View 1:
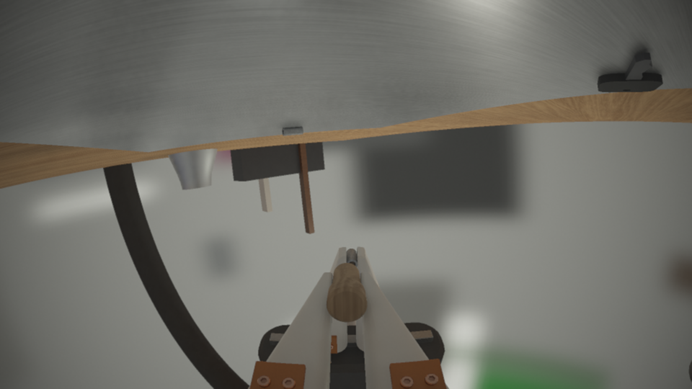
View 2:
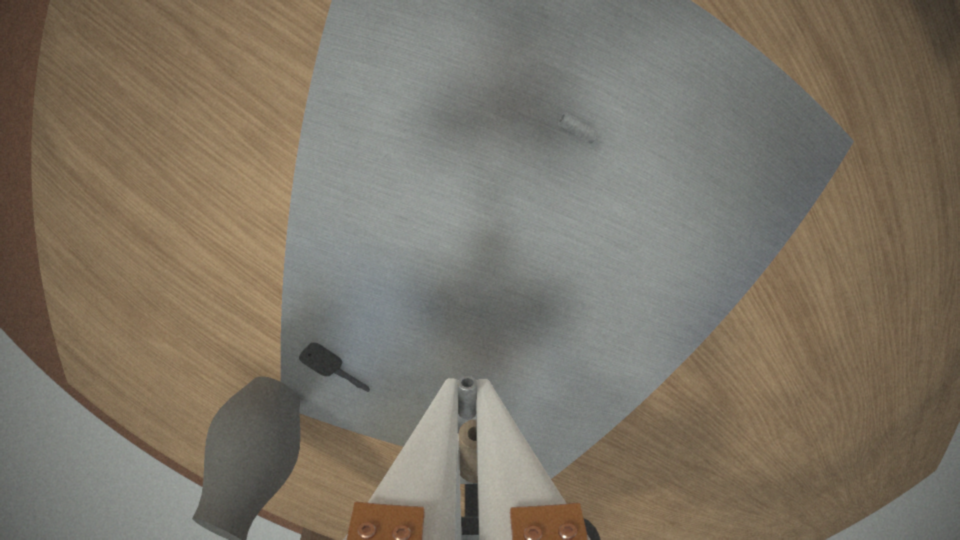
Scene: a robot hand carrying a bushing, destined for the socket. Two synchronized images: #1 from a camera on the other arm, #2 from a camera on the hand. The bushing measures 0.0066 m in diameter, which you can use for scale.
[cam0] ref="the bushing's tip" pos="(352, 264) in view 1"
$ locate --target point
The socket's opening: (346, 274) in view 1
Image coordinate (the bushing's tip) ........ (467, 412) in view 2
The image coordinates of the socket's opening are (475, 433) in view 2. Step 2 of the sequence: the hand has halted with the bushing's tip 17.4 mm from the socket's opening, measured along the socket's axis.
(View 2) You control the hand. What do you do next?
Tilt the bushing's back end 9 degrees toward the viewer, pivoting on its leading end. Move the bushing 3.4 mm to the right. Then slide it straight in.
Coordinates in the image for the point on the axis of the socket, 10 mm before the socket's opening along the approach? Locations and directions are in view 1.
(346, 268)
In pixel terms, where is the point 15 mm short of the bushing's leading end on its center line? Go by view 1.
(351, 253)
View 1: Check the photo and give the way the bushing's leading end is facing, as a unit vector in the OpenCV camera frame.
[0.01, 0.23, -0.97]
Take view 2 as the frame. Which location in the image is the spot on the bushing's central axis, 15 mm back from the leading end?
(467, 385)
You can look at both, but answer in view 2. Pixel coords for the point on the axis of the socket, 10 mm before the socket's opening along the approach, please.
(476, 422)
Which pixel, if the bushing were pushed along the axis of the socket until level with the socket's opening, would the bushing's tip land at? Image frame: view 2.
(467, 433)
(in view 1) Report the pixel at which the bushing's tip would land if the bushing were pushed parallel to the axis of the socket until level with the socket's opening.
(352, 274)
